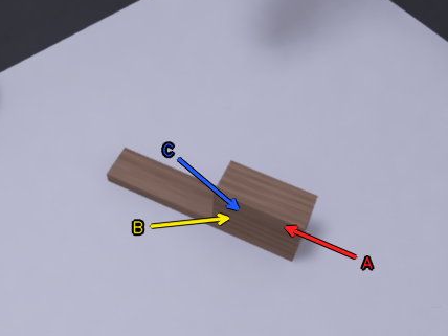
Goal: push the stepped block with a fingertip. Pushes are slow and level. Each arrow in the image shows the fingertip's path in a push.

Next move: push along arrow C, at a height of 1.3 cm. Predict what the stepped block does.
It slides along with almost no turn.
